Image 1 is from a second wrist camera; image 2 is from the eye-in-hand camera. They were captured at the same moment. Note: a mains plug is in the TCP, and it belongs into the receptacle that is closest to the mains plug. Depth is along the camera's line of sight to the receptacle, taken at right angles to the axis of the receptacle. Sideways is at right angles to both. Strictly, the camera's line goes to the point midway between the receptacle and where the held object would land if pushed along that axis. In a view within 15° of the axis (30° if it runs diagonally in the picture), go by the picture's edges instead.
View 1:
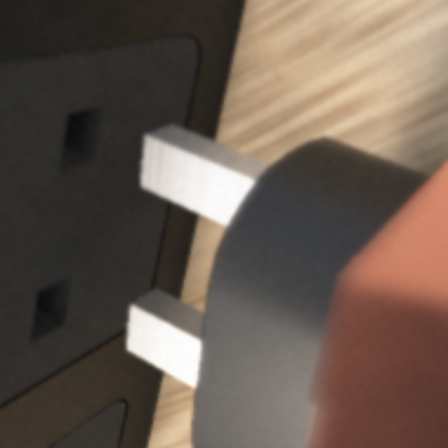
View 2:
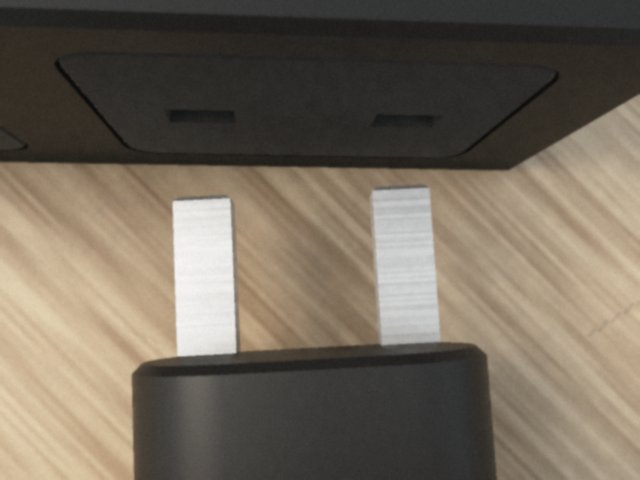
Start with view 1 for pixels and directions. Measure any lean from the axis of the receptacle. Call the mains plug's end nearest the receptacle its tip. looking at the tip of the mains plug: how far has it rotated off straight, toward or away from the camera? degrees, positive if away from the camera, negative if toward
+2°
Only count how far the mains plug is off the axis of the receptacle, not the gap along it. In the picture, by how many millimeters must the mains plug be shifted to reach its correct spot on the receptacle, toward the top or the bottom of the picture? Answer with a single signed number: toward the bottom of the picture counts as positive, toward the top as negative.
+3 mm
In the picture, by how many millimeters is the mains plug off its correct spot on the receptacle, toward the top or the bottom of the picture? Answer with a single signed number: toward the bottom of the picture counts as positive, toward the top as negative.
-3 mm
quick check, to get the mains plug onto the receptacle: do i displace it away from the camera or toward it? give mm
toward the camera, 4 mm
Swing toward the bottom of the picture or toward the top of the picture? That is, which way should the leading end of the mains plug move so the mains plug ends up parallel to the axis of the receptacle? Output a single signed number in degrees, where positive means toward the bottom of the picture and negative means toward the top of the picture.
-2
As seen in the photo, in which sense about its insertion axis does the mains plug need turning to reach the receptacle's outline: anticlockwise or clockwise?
clockwise
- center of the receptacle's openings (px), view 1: (66, 226)
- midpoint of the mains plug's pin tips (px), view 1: (145, 238)
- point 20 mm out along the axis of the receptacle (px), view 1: (203, 304)
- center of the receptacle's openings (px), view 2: (304, 119)
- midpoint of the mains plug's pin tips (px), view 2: (301, 193)
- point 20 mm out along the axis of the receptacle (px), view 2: (304, 306)
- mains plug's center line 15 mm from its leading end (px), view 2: (308, 326)
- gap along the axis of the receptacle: 7 mm
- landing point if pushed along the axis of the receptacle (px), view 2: (301, 131)
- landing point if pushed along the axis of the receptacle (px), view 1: (100, 213)
